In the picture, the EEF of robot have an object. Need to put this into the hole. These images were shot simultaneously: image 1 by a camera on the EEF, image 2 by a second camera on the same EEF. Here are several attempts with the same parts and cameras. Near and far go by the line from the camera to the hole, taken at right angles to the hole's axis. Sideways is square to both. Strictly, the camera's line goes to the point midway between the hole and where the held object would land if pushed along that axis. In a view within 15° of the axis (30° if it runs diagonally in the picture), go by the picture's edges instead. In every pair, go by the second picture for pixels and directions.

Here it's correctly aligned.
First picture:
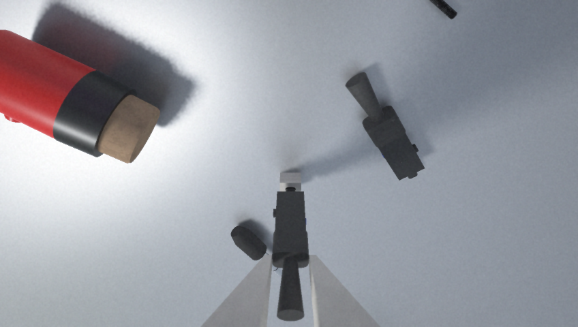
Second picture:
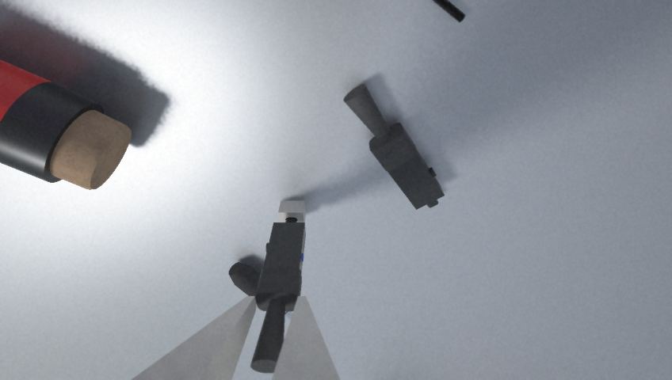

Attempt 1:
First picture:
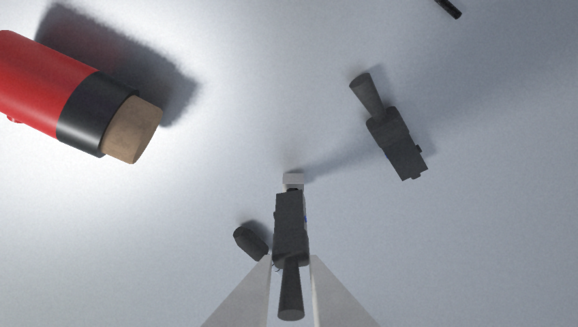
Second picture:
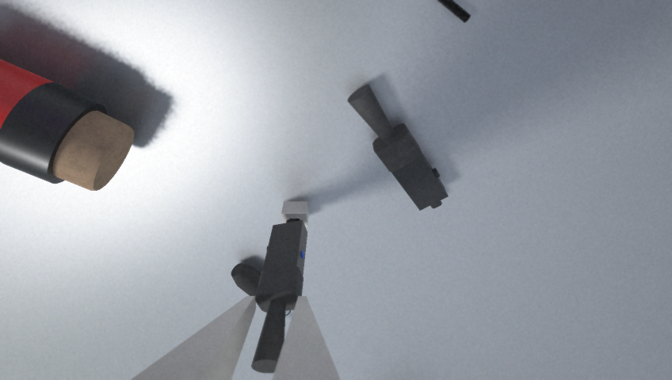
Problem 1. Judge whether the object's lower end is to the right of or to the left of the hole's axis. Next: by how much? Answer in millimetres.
left, 1.3 mm
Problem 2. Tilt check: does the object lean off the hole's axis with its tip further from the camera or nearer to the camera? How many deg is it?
0°

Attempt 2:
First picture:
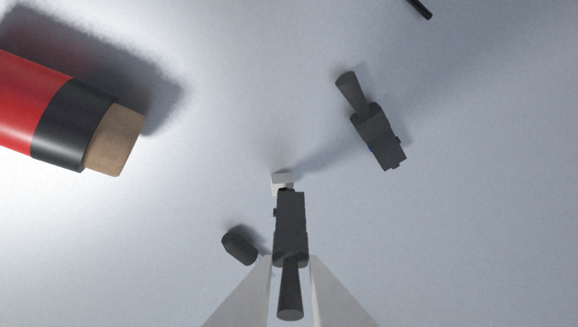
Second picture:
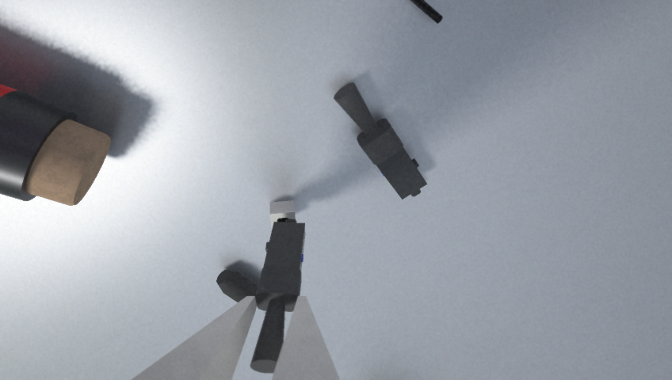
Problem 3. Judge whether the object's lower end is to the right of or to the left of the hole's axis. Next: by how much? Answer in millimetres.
right, 3.8 mm
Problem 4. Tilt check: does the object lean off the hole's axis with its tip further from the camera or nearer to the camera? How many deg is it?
nearer, 1°

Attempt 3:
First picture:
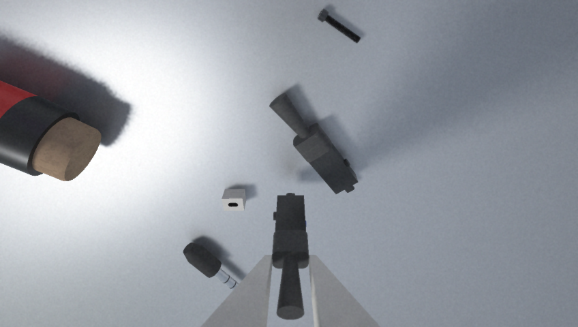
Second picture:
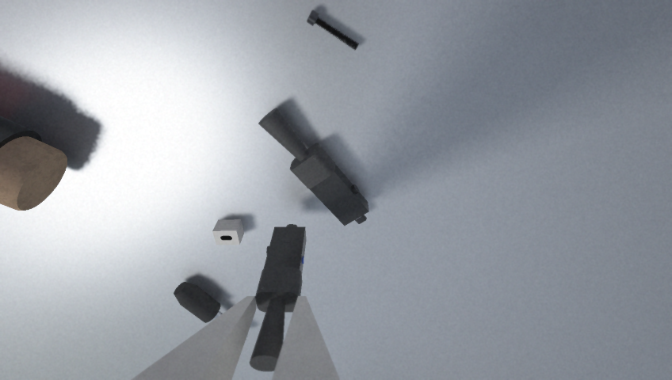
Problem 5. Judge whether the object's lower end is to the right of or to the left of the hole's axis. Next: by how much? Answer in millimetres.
right, 28.3 mm
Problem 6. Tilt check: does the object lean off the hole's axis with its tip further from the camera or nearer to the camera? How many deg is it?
0°

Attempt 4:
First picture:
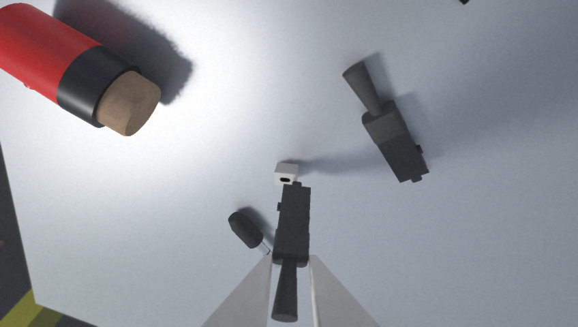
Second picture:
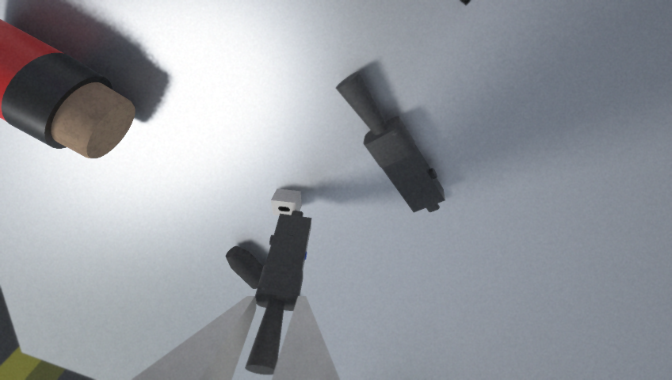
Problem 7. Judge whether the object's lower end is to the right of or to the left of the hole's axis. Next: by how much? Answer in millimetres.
right, 6.5 mm
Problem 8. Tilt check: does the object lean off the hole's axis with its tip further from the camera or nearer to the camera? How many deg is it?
nearer, 5°

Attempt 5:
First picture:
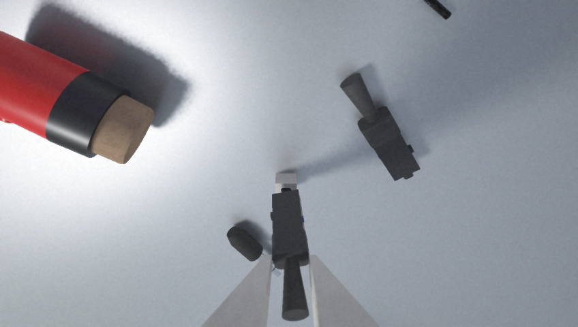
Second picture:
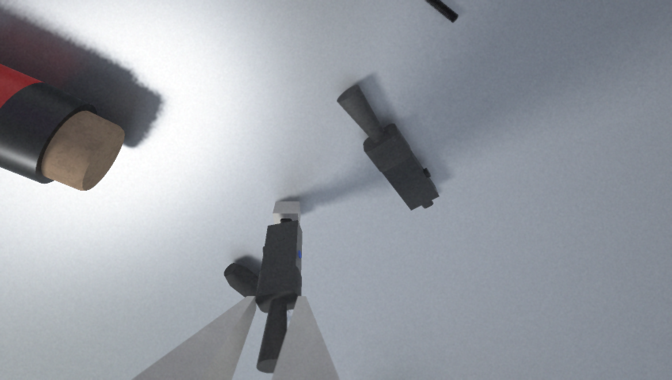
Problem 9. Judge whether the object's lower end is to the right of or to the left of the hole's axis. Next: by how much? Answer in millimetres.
0.0 mm
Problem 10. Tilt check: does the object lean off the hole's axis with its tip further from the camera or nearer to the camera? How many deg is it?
further, 1°
